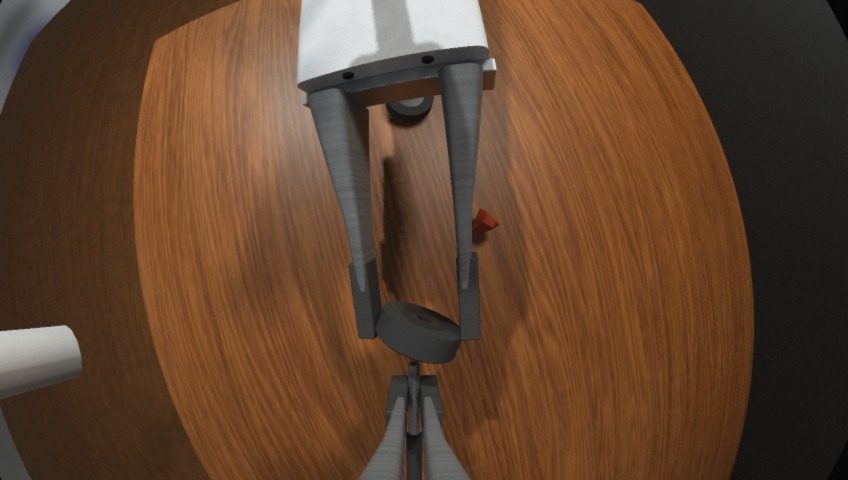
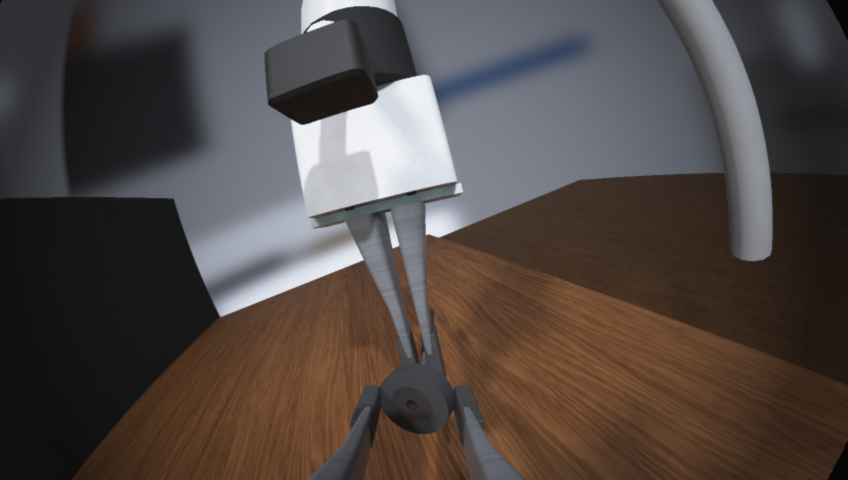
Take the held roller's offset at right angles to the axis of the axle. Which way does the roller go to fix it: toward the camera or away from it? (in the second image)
Away from the camera, 4 mm.

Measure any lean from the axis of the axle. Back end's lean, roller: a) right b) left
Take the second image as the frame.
b

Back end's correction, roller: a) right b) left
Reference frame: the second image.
a

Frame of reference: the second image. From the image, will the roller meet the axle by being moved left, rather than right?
No
